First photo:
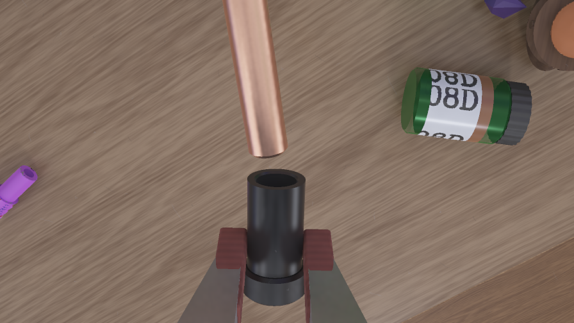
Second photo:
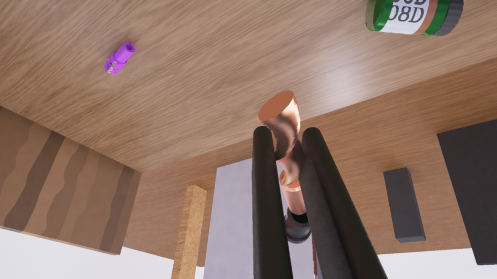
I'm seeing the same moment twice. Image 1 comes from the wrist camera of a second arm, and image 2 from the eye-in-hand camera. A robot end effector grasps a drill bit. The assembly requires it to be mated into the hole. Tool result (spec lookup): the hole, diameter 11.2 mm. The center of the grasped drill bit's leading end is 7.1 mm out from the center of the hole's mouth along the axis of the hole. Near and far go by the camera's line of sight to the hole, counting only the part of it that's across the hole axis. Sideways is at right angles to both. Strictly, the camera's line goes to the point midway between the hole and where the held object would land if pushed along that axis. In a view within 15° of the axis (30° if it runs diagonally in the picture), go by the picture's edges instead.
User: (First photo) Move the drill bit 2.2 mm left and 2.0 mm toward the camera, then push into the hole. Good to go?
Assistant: No. That move goes the wrong way. Swing the drill bit's rear end 9 degrees right and 5 degrees away from the camera, pivoting on its leading end. Shift the drill bit 2.2 mm right and 2.0 mm toward the camera. Then push it straight in.
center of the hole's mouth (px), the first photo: (276, 178)
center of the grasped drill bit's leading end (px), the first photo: (268, 151)
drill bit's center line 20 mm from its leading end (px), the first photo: (257, 81)
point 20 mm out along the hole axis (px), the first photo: (277, 107)
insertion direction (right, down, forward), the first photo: [-0.03, 0.94, 0.33]
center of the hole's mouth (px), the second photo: (301, 212)
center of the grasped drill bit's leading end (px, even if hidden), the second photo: (298, 204)
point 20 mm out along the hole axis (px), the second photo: (306, 200)
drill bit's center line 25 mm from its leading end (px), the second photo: (295, 191)
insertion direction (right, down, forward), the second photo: [0.04, 0.50, 0.86]
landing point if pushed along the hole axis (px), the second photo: (297, 209)
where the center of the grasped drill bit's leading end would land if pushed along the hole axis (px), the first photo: (268, 176)
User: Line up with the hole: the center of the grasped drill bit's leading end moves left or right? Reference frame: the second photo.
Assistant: right
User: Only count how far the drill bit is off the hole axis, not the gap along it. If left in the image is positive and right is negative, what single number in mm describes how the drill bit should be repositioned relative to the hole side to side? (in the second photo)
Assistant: -2.8 mm
